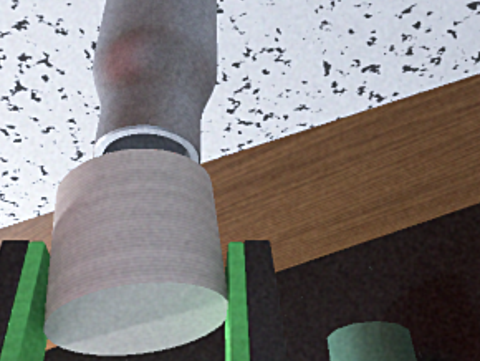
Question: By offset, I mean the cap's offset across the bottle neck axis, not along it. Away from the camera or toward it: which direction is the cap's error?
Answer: Toward the camera.
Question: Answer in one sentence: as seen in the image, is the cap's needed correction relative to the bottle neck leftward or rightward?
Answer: Its needed correction is rightward.
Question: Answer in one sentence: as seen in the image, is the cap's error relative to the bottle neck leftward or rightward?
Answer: Its error is leftward.
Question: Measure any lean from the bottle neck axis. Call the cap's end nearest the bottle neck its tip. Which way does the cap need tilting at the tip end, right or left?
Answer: Right
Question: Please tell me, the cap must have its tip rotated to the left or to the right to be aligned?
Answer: To the right.
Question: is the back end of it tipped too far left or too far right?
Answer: right
